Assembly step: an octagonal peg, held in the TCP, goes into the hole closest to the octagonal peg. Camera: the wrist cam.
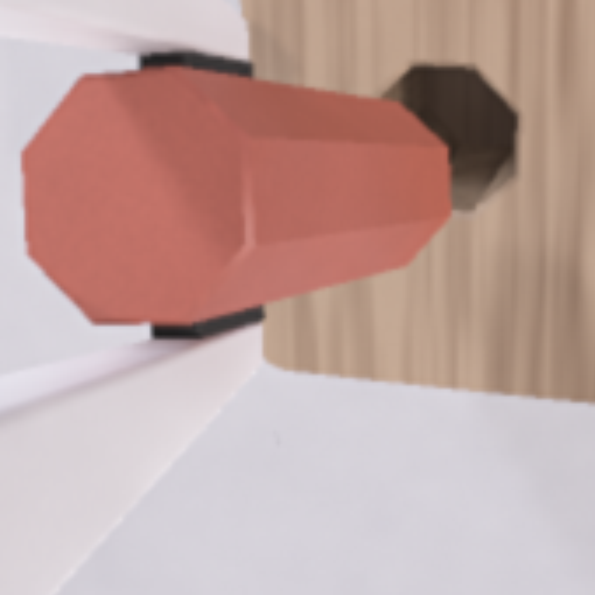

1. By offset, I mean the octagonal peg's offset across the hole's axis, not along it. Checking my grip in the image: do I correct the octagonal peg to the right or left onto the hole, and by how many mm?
Right, 4.5 mm
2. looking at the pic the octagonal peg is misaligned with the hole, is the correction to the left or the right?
to the right
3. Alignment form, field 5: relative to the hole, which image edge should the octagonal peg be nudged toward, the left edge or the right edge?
Right edge
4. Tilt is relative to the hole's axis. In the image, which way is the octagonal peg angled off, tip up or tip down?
Tip down
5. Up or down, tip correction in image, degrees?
Up 17°
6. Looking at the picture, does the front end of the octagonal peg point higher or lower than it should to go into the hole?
lower
